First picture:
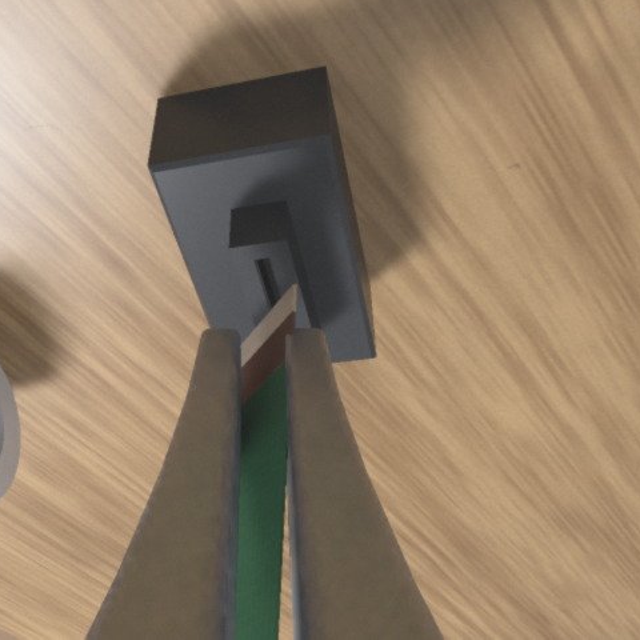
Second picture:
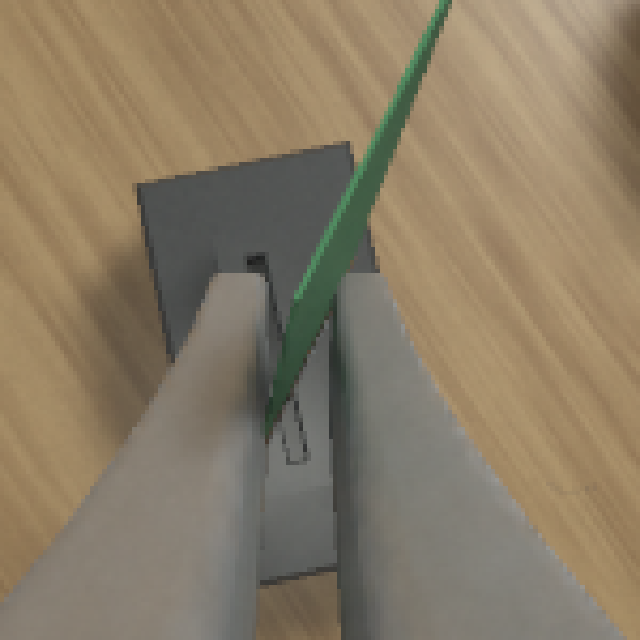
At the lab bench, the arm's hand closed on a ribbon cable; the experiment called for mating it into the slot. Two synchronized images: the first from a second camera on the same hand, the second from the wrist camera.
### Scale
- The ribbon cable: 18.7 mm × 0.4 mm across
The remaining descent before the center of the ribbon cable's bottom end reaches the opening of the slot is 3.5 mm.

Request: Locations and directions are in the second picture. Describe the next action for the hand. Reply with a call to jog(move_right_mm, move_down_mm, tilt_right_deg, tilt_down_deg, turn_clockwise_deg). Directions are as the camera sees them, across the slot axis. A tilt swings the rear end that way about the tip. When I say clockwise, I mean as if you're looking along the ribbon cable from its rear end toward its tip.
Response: jog(-2.1, -1.9, -3, 7, -38)
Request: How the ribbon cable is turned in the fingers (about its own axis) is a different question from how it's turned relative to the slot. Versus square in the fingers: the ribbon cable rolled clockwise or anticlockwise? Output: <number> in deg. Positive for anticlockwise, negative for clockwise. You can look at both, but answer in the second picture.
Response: -25
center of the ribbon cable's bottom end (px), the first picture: (262,322)
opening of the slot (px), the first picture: (278,312)
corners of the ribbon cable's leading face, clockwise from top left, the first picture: (292,285), (295,286), (235,356), (232,355)
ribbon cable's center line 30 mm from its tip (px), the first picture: (245,549)
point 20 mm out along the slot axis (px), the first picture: (278,440)
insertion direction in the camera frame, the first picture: [0.07, -0.72, 0.69]
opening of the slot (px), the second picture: (276,357)
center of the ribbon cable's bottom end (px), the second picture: (299,374)
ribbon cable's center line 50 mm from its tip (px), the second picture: (363,186)
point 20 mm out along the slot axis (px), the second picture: (276,334)
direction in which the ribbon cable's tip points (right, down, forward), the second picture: [-0.06, 0.25, 0.97]
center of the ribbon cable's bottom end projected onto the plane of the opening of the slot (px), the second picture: (298,377)
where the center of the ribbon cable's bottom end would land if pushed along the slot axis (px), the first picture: (262,302)
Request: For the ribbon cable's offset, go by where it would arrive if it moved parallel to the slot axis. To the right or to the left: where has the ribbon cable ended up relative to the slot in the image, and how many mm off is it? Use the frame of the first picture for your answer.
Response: To the left, 2.1 mm
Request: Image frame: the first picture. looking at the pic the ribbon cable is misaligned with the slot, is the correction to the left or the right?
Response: to the right
